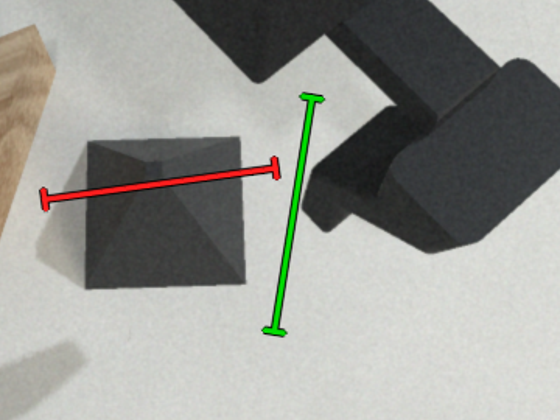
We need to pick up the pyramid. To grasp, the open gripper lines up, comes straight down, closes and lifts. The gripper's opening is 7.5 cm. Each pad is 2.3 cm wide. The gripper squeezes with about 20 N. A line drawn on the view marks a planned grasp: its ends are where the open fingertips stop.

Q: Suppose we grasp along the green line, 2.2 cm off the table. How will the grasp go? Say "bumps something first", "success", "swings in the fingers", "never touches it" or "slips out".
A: never touches it
